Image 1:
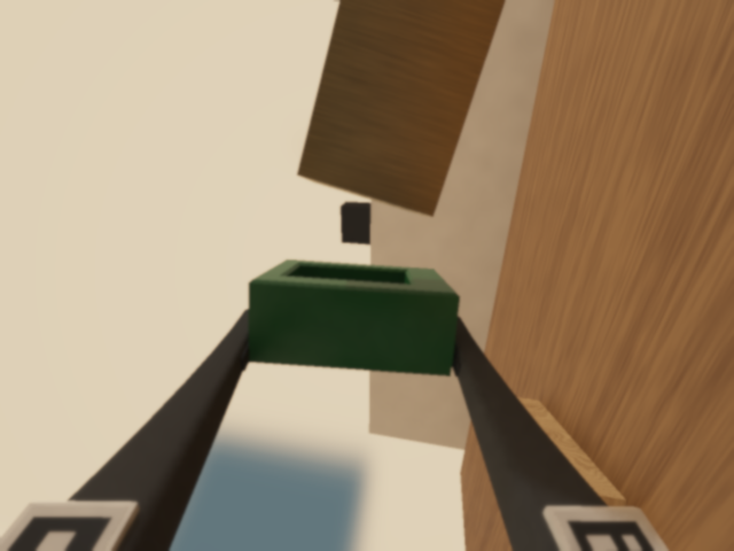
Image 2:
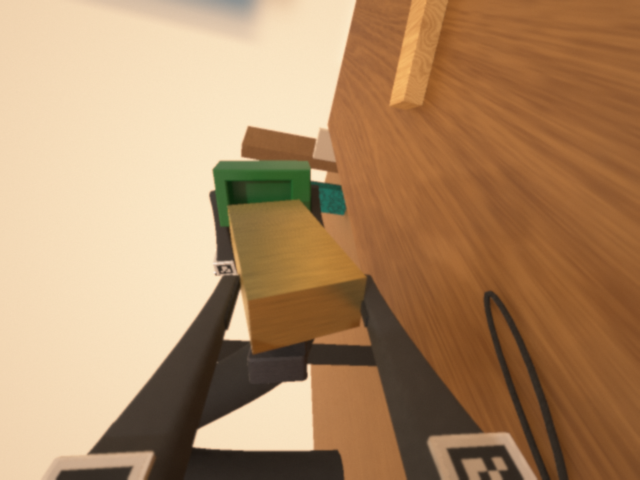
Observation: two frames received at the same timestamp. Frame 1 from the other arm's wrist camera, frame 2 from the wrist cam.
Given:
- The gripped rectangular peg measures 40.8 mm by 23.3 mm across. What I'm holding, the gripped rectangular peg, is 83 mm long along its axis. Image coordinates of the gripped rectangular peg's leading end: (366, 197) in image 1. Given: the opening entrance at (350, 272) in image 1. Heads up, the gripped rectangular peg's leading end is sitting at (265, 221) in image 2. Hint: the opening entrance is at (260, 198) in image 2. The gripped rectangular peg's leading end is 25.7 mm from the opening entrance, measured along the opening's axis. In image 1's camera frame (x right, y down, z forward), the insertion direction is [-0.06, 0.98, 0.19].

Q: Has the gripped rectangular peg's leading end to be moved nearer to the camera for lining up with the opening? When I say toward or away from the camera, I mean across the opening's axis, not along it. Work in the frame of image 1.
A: No
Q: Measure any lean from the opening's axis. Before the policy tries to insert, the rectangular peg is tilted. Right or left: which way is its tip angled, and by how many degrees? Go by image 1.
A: Left, 13 degrees
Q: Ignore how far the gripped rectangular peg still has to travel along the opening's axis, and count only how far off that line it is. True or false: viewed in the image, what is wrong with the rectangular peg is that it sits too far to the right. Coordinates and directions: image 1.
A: True
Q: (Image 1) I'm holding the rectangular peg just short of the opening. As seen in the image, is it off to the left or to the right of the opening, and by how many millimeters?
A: To the right, 4.0 mm
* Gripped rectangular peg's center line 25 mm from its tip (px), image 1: (390, 117)
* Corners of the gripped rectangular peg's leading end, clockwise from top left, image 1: (296, 175), (433, 217), (422, 215), (313, 182)
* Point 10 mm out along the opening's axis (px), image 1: (352, 244)
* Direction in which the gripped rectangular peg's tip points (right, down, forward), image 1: [-0.29, 0.94, 0.18]
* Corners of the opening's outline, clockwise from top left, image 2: (226, 181), (291, 181), (292, 214), (230, 215)
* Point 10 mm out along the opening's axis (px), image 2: (259, 204)
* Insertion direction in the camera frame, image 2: [-0.13, -0.46, 0.88]
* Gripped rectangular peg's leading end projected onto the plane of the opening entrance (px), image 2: (267, 205)
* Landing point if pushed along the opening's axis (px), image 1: (362, 275)
